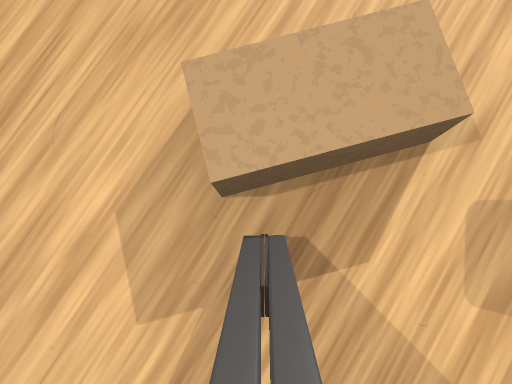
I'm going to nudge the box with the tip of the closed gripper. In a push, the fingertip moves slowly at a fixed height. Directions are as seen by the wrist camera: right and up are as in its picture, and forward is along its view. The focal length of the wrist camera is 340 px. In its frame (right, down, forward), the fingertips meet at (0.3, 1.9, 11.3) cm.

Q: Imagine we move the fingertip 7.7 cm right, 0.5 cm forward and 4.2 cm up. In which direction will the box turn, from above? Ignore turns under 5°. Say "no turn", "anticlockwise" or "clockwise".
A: no turn

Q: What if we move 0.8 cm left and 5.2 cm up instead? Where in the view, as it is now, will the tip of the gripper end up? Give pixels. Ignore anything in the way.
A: (240, 92)
